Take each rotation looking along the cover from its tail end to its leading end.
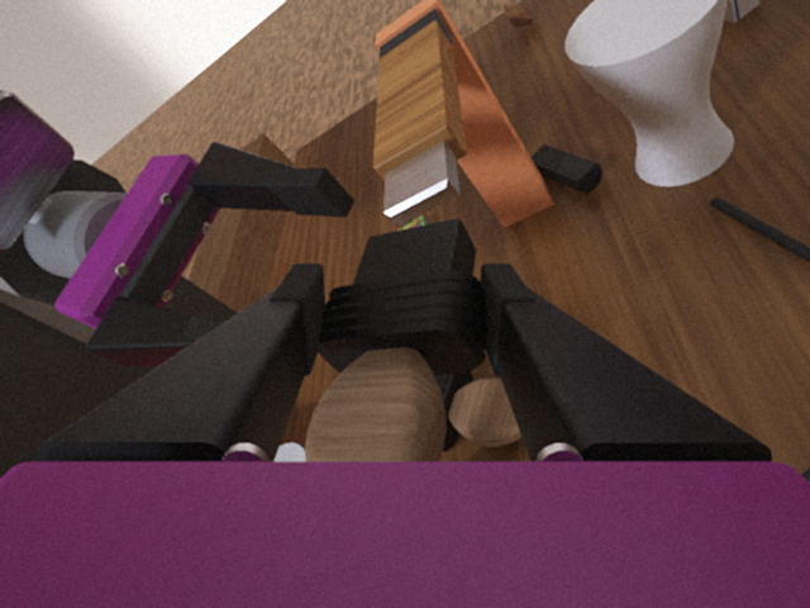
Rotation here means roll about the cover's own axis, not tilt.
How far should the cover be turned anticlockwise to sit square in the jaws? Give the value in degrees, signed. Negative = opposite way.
-26
